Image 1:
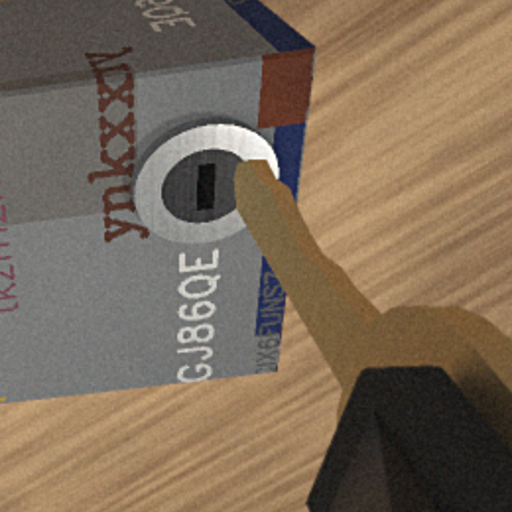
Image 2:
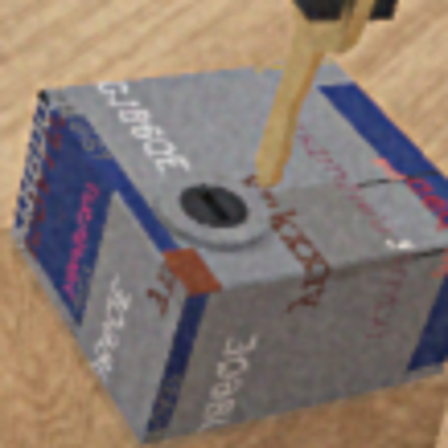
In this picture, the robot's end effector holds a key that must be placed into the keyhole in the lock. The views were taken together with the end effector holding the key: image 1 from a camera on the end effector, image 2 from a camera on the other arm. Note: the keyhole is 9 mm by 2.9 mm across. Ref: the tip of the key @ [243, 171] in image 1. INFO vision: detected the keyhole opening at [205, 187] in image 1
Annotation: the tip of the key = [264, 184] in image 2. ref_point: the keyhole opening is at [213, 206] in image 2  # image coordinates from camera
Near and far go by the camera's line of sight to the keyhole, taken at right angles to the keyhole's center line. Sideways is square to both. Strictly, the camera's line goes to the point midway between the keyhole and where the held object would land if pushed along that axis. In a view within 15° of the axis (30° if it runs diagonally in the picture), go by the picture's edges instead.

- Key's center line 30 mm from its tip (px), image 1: [352, 335]
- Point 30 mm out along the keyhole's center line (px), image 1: [284, 319]
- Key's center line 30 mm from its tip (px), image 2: [307, 52]
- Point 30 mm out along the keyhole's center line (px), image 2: [248, 83]
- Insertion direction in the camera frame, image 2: [-0.16, 0.85, 0.50]
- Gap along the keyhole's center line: 15 mm
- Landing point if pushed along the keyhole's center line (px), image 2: [245, 245]
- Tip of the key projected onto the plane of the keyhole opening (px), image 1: [206, 118]
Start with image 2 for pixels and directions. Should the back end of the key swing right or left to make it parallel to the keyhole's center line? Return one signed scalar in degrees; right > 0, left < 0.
-1
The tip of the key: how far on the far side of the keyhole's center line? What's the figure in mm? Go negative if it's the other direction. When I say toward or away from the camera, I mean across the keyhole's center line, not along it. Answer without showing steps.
-10
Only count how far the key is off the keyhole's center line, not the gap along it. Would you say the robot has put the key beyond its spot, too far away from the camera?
No
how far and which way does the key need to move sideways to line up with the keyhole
8 mm left
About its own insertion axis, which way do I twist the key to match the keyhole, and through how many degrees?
Counterclockwise, through 8 degrees.
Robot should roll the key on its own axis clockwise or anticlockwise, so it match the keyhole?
anticlockwise
